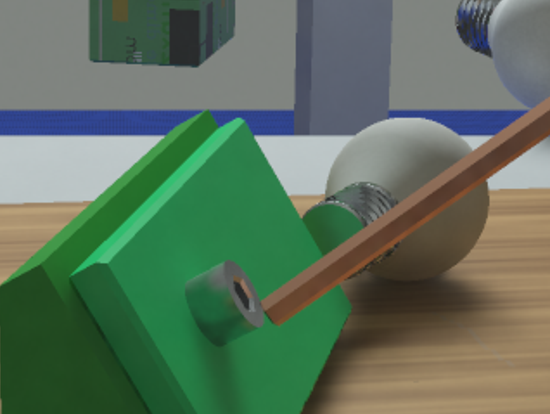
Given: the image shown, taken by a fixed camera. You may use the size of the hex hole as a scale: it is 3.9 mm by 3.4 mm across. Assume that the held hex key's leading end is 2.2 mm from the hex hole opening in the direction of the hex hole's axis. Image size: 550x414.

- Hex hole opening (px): (244, 293)
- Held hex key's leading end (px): (268, 314)
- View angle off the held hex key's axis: 82°
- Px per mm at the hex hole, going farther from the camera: 2.9
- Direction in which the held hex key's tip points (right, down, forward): [-0.80, 0.57, 0.15]
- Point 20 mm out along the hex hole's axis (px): (401, 212)
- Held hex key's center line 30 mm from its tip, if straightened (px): (513, 190)
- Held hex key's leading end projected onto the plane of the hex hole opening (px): (251, 323)
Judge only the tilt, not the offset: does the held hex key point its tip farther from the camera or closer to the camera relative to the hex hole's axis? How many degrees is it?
Closer, 10°
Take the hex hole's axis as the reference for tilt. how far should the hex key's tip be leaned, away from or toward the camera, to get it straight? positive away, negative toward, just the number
+10°
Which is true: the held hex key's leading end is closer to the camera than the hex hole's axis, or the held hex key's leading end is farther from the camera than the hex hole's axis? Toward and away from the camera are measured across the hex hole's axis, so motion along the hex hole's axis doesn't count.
Closer
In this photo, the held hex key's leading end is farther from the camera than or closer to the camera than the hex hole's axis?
Closer
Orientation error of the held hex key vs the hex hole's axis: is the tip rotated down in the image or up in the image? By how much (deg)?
Down, 8°
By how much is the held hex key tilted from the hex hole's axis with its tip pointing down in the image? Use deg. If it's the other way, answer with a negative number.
8
